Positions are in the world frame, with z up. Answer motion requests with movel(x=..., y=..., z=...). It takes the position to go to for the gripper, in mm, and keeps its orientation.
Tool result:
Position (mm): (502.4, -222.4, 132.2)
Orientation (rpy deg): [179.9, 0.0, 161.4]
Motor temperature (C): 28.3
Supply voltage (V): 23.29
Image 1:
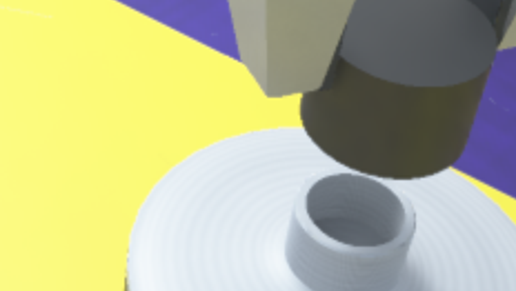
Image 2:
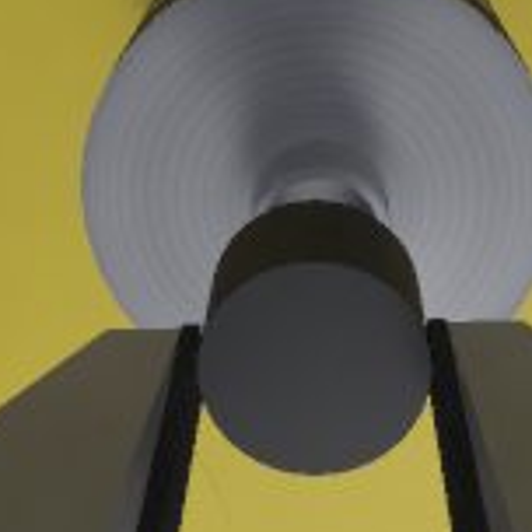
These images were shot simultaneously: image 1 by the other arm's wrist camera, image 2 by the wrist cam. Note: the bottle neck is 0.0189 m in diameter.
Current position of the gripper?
(502.4, -222.4, 132.2)
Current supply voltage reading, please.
23.29 V
